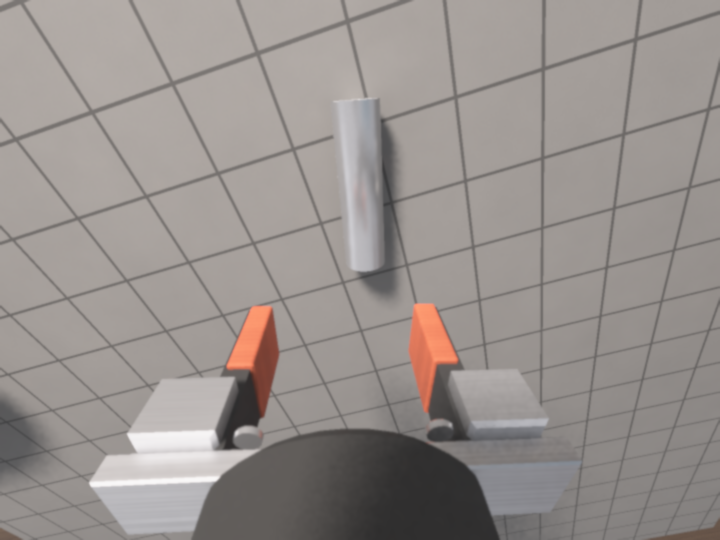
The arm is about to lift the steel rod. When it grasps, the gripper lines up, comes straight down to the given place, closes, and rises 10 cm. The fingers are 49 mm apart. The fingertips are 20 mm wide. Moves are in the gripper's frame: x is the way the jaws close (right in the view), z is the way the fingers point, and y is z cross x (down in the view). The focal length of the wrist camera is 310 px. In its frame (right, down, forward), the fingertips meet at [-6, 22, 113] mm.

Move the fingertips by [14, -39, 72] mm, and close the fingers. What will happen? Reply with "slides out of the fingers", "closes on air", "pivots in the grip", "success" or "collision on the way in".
success
